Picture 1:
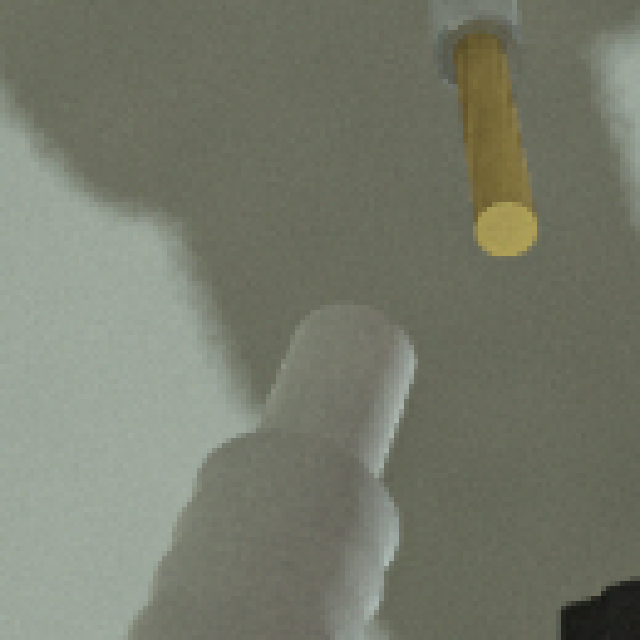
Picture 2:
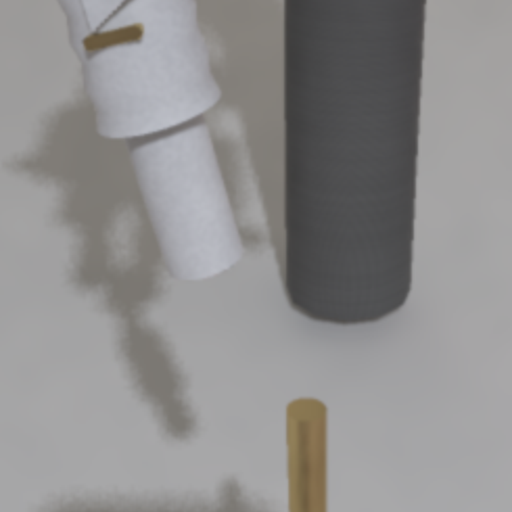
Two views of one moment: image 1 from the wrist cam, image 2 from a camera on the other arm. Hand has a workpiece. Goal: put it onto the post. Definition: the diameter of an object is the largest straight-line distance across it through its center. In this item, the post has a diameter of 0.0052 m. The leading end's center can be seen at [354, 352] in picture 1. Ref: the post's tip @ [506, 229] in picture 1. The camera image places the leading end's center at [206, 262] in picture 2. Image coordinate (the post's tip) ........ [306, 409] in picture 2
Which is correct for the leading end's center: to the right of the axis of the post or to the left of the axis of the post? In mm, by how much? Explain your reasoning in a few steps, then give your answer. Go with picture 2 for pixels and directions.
Leading end at [206, 262], post at [306, 409]
Gap along the axis ≈ 18.5 mm
Pushed straight on, it lands at [213, 390]
Its miss has a component of 91.4 px to the left
Scale that way ≈ 7.84 px/mm
Offset = 91.4 / 7.84 = 11.7 mm
So: 11.7 mm left
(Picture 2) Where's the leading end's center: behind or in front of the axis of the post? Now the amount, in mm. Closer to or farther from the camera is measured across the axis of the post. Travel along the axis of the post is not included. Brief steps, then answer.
Picture 2: leading end at [206, 262], post at [306, 409]
Picture 1: leading end at [354, 352], post at [506, 229]
Let g be the gap along the axis, d the offset away from picture 2's camera, and s the offset to the right in picture 2
s ≈ -11.7 mm
In picture 2 it looks 17.8 mm out along the axis: 0.82 g + 0.57 d + 0.03 s = 17.8
In picture 1 it looks 7.6 mm out along the axis: 0.45 g - 0.84 d - 0.31 s = 7.6
Solving: g = 18.5 mm, d = 5.2 mm
So: 5.2 mm behind
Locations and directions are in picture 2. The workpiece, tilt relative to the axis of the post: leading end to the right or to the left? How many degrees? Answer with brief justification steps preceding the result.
Leading end at [206, 262]
30 mm back along its center line: [134, 28]
If it were straight, that would be at [196, 20]
The difference has a component of 62.7 px to the left
At about 9.05 px/mm, that's 62.7 / 9.05 = 6.9 mm
Its rear end leans asin(6.9 / 30) = 13° that way, so its leading end points to the right
So: 13° right
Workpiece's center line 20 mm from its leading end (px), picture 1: [294, 515]
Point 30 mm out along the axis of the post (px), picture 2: [304, 188]
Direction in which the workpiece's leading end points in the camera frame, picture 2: [0.19, 0.81, 0.55]
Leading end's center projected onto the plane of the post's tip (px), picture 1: [353, 243]
